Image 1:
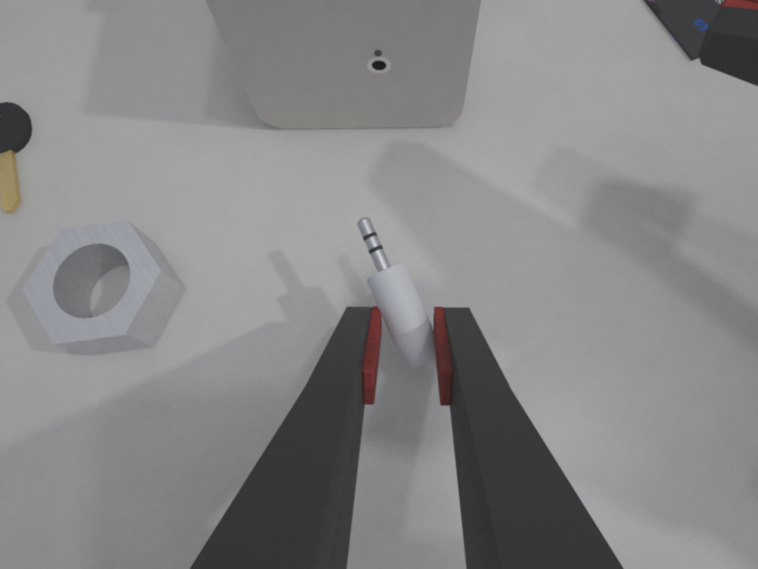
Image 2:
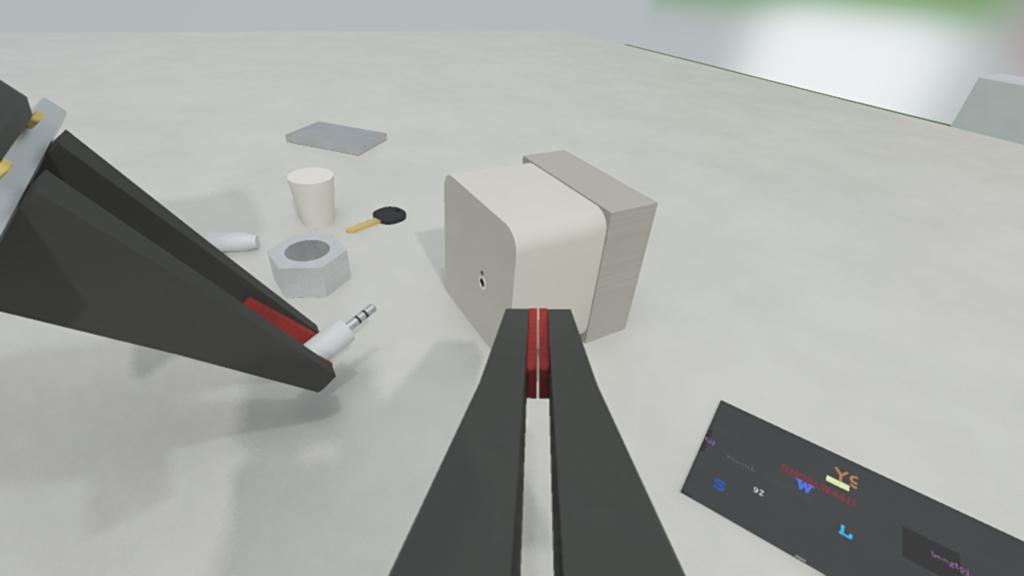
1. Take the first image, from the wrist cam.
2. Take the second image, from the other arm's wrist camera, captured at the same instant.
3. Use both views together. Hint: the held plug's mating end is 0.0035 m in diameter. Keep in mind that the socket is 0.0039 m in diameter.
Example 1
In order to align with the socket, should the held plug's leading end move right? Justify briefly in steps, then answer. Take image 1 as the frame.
Tip at (362, 219), socket at (379, 65)
Gap along the axis ≈ 44.3 mm
Pushed straight in, it lands at (367, 66)
Its miss has a component of 11.5 px left
Scale that way ≈ 3.76 px/mm
Offset = 11.5 / 3.76 = 3.1 mm
Final answer: yes
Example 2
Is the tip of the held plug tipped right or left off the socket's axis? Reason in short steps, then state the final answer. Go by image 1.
Tip at (362, 219)
30 mm back along its center line: (412, 334)
If it were straight, that would be at (358, 342)
The difference has a component of 54.7 px right
At about 4.35 px/mm, that's 54.7 / 4.35 = 12.6 mm
Its back end leans asin(12.6 / 30) = 25° that way, so its tip points left
Final answer: left
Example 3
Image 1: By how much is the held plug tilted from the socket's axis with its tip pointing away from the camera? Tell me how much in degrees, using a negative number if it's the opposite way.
-10
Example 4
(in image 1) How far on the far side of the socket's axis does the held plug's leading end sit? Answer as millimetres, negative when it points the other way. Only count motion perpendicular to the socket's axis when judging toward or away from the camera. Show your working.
Image 1: tip at (362, 219), socket at (379, 65)
Image 2: tip at (374, 306), socket at (482, 282)
Let g be the gap along the axis, d the offset away from image 1's camera, and s the offset to the right in image 1
s ≈ -3.1 mm
In image 1 it looks 34.4 mm out along the axis: 0.76 g + 0.64 d + 0.01 s = 34.4
In image 2 it looks -1.5 mm across the axis (down is positive): 0.74 d + 0.68 s = -1.5
Solving: g = 44.6 mm, d = 0.8 mm
Final answer: 0.8
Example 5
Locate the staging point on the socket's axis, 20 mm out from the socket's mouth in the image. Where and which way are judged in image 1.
(377, 130)
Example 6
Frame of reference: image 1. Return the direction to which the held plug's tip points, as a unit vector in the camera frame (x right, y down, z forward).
[-0.40, -0.91, 0.11]
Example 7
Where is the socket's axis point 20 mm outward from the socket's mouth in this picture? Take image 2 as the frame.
(437, 294)
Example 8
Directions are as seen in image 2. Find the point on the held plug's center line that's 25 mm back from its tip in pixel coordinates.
(320, 349)
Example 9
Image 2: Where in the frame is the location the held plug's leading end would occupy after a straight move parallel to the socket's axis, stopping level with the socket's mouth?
(478, 279)
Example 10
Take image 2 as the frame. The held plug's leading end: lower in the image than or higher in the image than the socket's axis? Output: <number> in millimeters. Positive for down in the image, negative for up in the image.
-1.5
